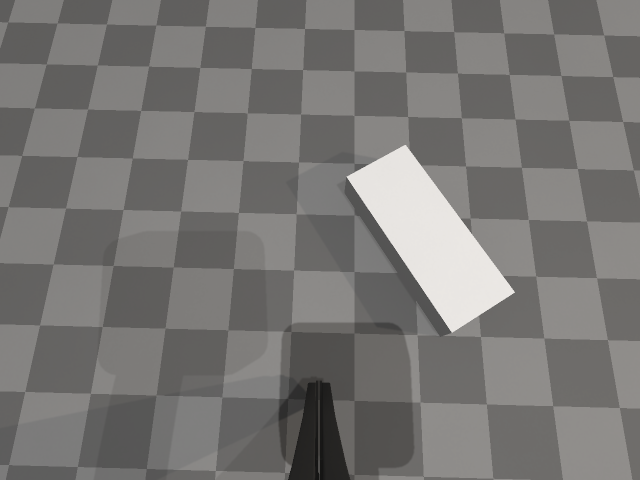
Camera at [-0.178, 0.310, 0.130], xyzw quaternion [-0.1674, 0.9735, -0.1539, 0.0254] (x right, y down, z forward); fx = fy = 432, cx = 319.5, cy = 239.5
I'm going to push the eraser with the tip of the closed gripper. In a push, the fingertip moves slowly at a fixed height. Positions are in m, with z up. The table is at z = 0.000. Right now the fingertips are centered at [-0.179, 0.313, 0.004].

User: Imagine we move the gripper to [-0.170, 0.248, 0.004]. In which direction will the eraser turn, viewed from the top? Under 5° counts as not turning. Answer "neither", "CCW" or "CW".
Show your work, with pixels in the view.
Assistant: The push goes from [319, 392] to [362, 179].
In the view, it goes mostly up.
The center of mass is at [422, 238].
The push's line passes left of the center of mass.
Pushing up, left of the center of mass, turns it clockwise.
Answer: CW

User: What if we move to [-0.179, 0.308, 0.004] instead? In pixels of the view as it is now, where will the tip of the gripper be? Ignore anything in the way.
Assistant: [324, 374]

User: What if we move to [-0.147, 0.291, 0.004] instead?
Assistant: [243, 277]
